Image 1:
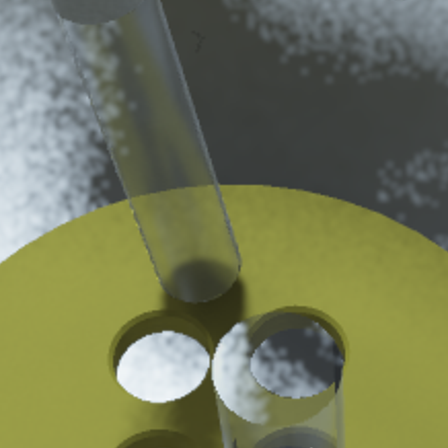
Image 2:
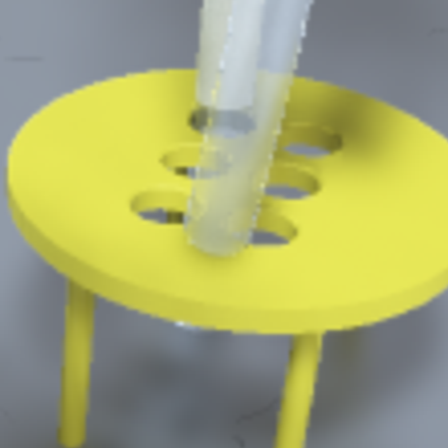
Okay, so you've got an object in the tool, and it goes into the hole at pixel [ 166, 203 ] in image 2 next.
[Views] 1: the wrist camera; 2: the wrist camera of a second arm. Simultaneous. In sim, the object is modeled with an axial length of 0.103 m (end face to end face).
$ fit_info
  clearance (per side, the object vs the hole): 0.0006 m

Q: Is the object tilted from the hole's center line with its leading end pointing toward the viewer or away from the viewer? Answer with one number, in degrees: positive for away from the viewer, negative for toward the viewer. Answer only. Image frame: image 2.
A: 5.4

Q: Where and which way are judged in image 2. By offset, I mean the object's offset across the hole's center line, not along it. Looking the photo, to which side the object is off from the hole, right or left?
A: Right

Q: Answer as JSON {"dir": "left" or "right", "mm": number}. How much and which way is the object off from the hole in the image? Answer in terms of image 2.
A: {"dir": "right", "mm": 8.9}

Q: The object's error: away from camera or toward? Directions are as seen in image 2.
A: Toward the camera.

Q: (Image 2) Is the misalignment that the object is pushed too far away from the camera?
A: No
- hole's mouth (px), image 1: (295, 352)
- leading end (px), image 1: (200, 270)
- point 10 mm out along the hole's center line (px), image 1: (292, 310)
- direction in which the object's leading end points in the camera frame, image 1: [0.22, 0.68, 0.70]
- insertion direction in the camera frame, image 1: [0.10, 0.64, 0.76]
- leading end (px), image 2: (216, 236)
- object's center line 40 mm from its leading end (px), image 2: (266, 28)
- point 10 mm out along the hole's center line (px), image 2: (171, 153)
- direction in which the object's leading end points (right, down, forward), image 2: [-0.10, 0.87, 0.47]
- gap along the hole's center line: 2.7 mm
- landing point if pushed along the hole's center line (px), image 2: (214, 250)
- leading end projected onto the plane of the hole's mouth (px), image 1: (202, 281)
